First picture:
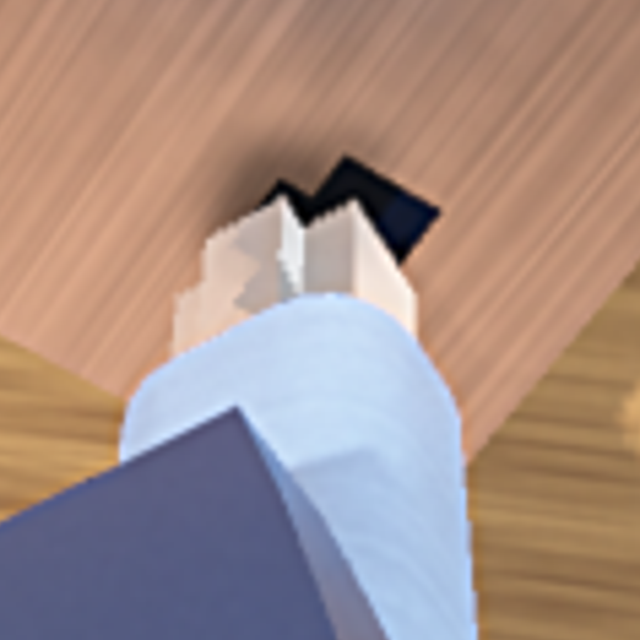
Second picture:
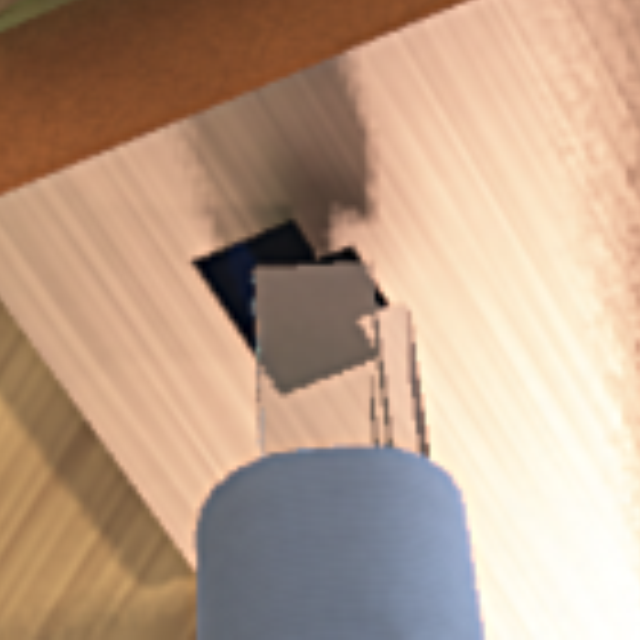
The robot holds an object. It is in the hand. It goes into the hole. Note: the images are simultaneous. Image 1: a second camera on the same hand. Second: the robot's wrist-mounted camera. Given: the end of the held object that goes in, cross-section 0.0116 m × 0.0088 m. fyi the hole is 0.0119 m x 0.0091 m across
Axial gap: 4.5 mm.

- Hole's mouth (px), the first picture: (336,257)
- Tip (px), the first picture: (295,292)
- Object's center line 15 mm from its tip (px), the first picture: (291,429)
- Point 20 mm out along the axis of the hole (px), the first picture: (341,455)
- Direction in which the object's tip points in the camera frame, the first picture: [0.02, -0.54, 0.84]
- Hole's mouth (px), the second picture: (287,309)
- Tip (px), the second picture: (313,339)
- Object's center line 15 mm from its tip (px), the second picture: (331,557)
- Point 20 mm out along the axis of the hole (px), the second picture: (285,588)
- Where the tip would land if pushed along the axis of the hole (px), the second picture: (313,284)
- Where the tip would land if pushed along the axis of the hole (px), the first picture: (295,252)
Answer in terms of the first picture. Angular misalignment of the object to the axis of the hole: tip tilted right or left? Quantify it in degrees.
Right, 1°
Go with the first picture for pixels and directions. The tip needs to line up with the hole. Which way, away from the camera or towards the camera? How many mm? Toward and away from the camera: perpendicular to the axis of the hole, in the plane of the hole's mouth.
Away, 0.4 mm
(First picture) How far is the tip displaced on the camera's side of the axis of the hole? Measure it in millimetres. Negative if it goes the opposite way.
0.4
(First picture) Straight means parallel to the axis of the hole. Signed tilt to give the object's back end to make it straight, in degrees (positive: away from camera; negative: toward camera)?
+3°
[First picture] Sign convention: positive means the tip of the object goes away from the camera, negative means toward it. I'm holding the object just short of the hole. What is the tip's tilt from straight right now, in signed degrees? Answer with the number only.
3
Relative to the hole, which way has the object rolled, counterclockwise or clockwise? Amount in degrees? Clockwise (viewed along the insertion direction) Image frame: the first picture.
Clockwise, 26°
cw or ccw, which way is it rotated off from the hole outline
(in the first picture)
cw
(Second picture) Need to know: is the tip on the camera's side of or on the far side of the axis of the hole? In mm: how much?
Camera's side, 1.9 mm
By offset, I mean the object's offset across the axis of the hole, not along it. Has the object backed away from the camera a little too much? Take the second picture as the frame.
No
